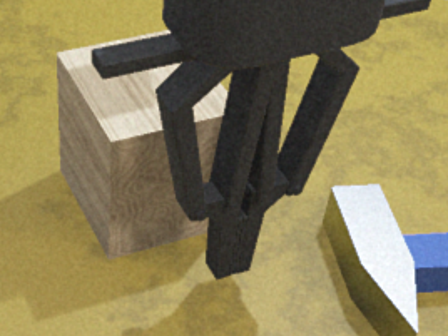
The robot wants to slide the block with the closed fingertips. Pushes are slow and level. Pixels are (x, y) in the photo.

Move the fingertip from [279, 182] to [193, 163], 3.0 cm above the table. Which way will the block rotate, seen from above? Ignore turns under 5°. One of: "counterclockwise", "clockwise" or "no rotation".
clockwise
